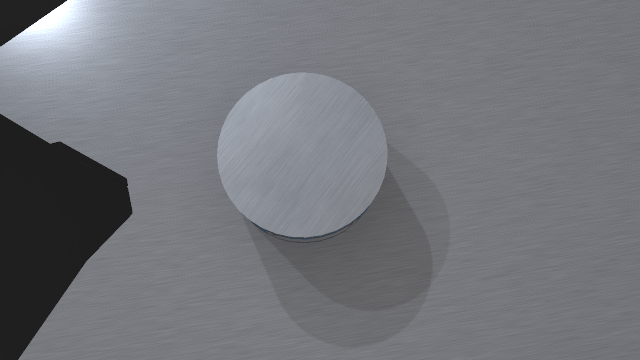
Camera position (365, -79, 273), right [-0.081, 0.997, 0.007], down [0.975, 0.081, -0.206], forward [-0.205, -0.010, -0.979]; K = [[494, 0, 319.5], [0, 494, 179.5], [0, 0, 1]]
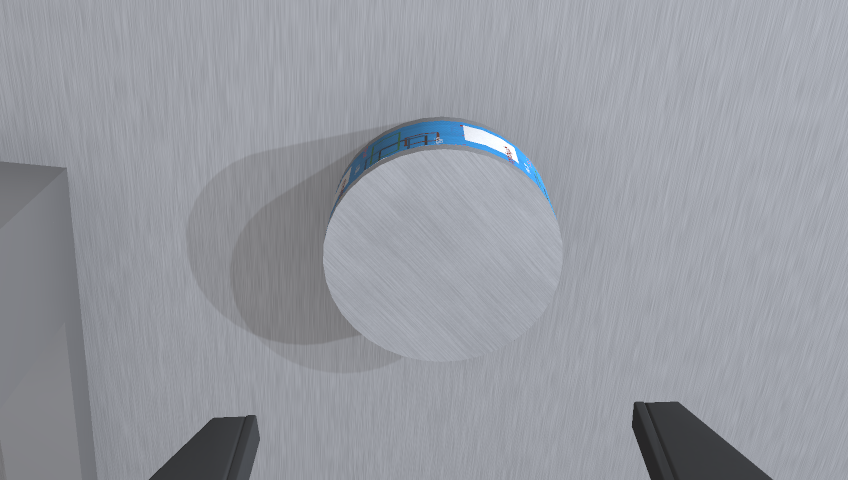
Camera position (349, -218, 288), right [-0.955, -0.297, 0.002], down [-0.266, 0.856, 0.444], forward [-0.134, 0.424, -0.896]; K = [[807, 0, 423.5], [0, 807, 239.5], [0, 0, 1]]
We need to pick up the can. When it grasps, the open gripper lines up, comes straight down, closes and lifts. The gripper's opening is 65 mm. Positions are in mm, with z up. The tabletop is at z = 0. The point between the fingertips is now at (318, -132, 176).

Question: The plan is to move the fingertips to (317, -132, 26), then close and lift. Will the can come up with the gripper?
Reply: No.

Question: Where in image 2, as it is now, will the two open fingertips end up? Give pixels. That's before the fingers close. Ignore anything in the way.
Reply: (340, 140) and (531, 133)
